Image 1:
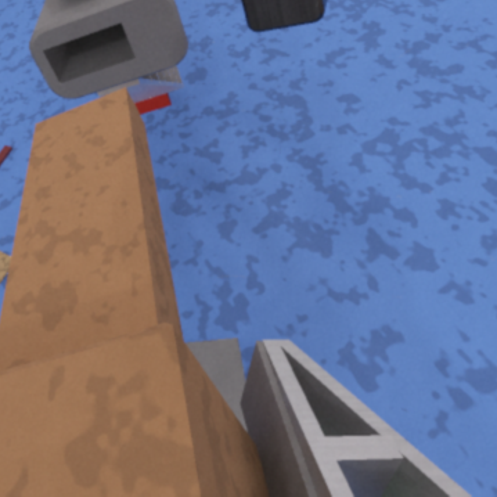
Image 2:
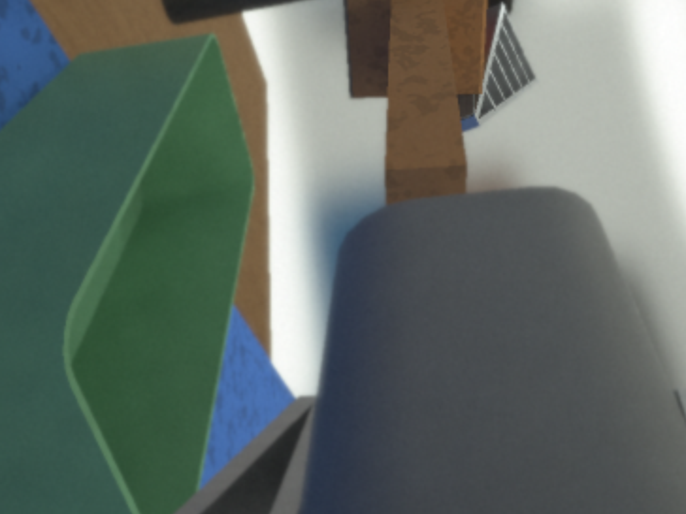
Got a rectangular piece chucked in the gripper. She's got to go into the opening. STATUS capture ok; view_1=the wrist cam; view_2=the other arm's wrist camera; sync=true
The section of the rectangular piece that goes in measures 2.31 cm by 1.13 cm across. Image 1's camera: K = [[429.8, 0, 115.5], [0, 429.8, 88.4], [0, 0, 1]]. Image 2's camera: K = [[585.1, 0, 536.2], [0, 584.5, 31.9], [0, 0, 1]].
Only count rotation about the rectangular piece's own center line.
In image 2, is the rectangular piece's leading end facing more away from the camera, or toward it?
Toward

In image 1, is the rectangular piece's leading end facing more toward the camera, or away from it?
Away

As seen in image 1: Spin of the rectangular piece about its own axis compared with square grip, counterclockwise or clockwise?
Counterclockwise

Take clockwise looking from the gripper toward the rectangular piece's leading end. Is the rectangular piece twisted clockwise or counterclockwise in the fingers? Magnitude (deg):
Counterclockwise, 26 degrees

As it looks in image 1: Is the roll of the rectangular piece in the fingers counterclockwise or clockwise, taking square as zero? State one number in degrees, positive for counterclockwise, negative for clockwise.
+26

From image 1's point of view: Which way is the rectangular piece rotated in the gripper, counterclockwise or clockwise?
Counterclockwise
